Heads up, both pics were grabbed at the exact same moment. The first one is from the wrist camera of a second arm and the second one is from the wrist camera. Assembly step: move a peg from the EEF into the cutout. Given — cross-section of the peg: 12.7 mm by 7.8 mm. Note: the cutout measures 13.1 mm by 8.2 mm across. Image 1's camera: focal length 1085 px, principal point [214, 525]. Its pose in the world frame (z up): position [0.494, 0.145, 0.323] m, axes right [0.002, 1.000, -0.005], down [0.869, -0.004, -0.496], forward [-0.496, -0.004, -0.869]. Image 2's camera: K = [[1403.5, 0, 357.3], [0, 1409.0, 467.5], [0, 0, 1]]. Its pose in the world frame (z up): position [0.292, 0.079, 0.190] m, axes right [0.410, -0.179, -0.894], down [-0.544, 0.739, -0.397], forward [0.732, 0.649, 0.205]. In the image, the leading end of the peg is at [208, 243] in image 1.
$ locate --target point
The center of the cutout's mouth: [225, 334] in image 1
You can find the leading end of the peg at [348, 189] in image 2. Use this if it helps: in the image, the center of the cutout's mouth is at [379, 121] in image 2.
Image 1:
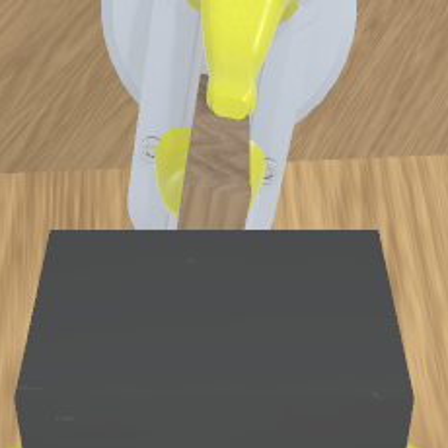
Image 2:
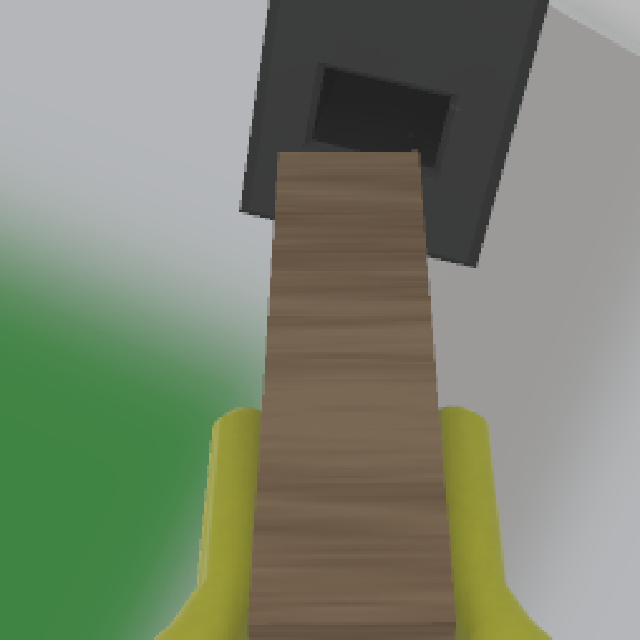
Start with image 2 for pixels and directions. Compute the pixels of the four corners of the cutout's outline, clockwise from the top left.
[323, 69], [450, 99], [433, 171], [311, 142]
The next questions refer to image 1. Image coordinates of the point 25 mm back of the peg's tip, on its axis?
[213, 178]
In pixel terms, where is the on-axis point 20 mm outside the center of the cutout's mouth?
[224, 239]
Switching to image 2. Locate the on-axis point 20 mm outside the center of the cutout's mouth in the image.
[349, 219]
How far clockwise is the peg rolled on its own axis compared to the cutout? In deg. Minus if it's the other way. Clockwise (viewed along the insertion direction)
-10
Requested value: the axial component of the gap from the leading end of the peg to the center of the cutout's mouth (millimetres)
18
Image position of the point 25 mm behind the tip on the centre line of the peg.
[350, 357]
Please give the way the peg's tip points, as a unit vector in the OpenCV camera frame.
[-0.01, -0.68, 0.74]
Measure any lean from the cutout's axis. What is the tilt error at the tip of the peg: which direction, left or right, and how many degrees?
Left, 10°
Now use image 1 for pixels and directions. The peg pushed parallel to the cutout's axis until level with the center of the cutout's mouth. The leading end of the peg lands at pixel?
[208, 329]
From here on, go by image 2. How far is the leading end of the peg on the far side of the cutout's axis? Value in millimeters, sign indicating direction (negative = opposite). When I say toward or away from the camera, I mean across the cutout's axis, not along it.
-2
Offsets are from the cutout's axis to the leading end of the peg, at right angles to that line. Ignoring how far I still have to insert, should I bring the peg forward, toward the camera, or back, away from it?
I should bring it back.
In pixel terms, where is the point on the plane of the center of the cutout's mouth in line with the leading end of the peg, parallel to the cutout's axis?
[376, 103]
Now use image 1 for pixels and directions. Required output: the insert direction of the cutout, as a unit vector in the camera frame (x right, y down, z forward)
[0.00, 0.70, -0.71]
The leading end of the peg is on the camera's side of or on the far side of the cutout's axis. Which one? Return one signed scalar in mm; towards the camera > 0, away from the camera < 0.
1
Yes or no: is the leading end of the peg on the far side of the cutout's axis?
no
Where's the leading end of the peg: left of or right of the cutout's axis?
left
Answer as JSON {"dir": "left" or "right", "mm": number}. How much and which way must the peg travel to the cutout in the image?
{"dir": "right", "mm": 2}
